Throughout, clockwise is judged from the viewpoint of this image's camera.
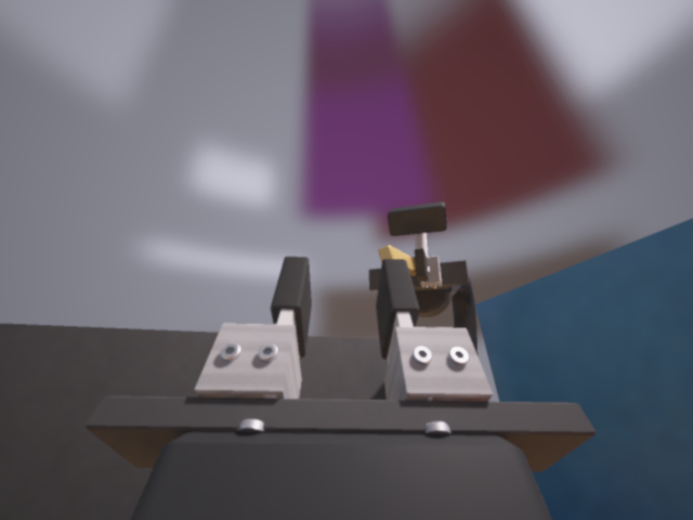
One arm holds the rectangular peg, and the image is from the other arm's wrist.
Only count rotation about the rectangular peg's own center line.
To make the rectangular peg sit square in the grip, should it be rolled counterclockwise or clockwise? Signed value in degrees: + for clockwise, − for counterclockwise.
+12
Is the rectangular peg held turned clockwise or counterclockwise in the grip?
Counterclockwise
